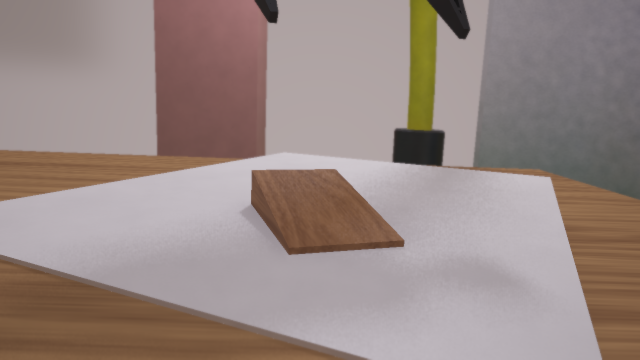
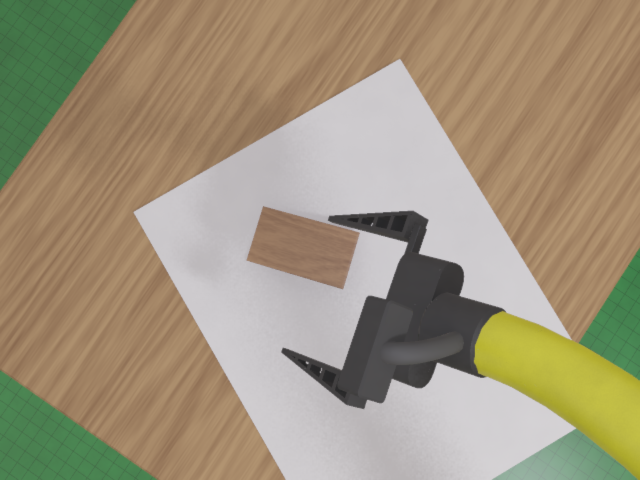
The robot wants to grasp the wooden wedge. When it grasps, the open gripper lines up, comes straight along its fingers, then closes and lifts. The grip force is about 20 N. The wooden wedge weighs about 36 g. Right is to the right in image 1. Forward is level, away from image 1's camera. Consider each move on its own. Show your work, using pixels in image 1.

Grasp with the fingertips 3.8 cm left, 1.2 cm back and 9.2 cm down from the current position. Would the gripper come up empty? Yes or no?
Open fingertips: (198, 195) and (388, 192)
Their height above the table: 1.2 cm
Way in: clear.
The fingers overlap it by 1.3 cm from their tips.
Width at the pads: 5.3 cm
Once gripped, the pads press on it about 5° from head-on.
Weight: about 36 g
Center of mass: (310, 203)
The pads can hold that.
Answer: No

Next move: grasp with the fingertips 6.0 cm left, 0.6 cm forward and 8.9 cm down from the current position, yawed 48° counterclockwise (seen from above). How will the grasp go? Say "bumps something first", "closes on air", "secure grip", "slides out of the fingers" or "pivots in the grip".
Open fingertips: (202, 196) and (306, 170)
Their height above the table: 1.5 cm
Way in: clear.
The fingers overlap it by 1.0 cm from their tips.
They meet a corner or a slope.
That's too steep for friction to hold.
Answer: slides out of the fingers

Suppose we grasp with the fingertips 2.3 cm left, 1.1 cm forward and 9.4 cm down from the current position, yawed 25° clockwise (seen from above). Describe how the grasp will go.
Open fingertips: (241, 184) and (415, 196)
Their height above the table: 0.9 cm
Way in: clear.
The fingers overlap it by 1.8 cm from their tips.
They meet a corner or a slope.
That's too steep for friction to hold.
Answer: It slips out as the fingers close.

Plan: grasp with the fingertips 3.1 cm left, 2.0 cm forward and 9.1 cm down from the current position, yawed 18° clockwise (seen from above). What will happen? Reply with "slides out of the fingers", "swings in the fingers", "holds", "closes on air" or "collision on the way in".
Open fingertips: (228, 178) and (399, 186)
Their height above the table: 1.2 cm
Way in: clear.
The fingers overlap it by 1.0 cm from their tips.
They meet a corner or a slope.
That's too steep for friction to hold.
Answer: slides out of the fingers

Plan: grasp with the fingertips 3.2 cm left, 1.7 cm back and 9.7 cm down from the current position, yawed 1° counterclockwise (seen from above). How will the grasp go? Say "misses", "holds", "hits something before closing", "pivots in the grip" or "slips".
Open fingertips: (207, 207) and (398, 202)
Their height above the table: 0.7 cm
Way in: clear.
The fingers overlap it by 2.1 cm from their tips.
Width at the pads: 5.3 cm
Once gripped, the pads press on it head-on.
Weight: about 36 g
Center of mass: (310, 203)
The pads can hold that.
Answer: holds

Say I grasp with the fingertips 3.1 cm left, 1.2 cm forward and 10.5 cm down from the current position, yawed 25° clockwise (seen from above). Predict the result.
Open fingertips: (228, 201) and (401, 214)
Their height above the table: -0.2 cm
Way in: a finger hits the table at (227, 196).
Answer: A finger hits the table on the way in.

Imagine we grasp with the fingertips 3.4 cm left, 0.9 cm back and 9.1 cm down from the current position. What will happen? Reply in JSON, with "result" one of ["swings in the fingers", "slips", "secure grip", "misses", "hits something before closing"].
Open fingertips: (207, 192) and (394, 189)
Their height above the table: 1.3 cm
Way in: clear.
The fingers overlap it by 1.2 cm from their tips.
Width at the pads: 5.3 cm
Once gripped, the pads press on it about 5° from head-on.
Weight: about 36 g
Center of mass: (310, 203)
The pads can hold that.
Answer: {"result": "secure grip"}

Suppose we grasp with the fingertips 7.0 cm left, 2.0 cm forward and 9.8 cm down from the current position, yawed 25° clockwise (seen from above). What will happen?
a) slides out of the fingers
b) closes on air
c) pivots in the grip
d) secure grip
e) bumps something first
Open fingertips: (170, 184) and (334, 196)
Their height above the table: 0.6 cm
Way in: a finger hits the wooden wedge at (337, 174).
Answer: e
